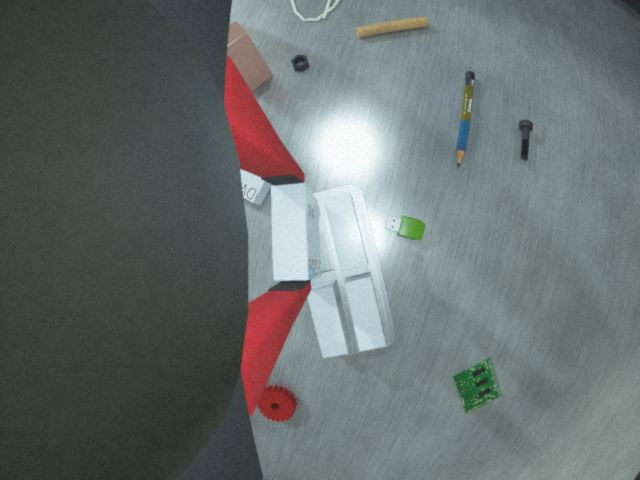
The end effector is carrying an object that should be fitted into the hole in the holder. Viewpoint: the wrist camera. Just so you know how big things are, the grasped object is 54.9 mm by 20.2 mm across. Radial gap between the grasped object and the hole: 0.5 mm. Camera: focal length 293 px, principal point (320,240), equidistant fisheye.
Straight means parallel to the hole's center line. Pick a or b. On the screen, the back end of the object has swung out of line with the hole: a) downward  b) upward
b
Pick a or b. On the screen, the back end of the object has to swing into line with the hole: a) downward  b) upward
a
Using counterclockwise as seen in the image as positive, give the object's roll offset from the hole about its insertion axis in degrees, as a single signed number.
-10
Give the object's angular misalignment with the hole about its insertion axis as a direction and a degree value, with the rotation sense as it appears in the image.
clockwise 10 deg
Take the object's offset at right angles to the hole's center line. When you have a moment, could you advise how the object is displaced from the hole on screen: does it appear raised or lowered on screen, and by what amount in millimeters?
Raised, 1 mm
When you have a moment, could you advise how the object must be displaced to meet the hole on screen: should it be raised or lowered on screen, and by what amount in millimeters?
Lowered, 1 mm
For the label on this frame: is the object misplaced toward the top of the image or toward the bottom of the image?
Top
